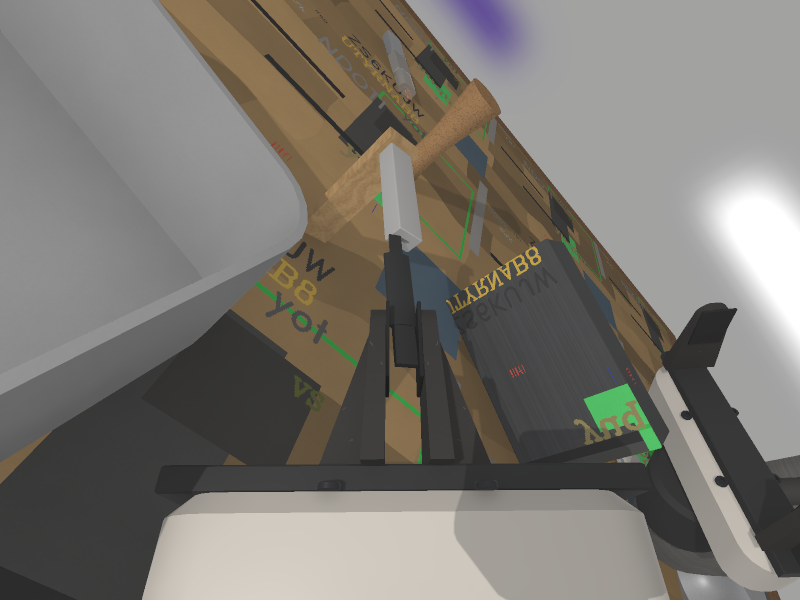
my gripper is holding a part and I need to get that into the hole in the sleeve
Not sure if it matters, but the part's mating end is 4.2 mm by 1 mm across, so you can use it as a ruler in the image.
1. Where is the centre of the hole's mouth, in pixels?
(403, 240)
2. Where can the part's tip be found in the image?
(394, 235)
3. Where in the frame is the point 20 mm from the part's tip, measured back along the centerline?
(398, 282)
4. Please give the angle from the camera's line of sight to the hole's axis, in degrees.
47°
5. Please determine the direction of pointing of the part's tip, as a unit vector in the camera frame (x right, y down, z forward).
[-0.08, -0.82, 0.57]
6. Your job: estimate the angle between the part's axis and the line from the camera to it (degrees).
47°
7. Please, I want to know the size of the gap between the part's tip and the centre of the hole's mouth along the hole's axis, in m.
0.000 m
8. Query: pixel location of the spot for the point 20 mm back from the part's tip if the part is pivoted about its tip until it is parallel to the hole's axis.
(398, 281)
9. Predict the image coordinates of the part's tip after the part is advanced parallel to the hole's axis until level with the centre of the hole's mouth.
(394, 235)
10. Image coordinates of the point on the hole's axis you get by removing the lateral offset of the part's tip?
(403, 241)
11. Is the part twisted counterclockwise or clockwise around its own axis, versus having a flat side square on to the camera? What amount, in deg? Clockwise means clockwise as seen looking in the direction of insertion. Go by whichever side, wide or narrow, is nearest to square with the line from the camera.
Unclear from this view: somewhere between 40° clockwise and 12° clockwise. I'd look again from closer, or from another side.
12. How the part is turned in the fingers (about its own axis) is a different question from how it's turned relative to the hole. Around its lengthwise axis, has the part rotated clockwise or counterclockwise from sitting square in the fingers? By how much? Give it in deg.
Hard to tell from this view: probably between 30° clockwise and 1° clockwise. A closer look or another angle would help.
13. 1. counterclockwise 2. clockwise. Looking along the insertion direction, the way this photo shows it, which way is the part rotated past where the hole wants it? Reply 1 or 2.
1
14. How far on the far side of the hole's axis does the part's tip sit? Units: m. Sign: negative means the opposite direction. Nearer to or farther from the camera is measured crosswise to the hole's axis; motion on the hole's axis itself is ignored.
-0.003
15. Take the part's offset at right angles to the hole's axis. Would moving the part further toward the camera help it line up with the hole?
No
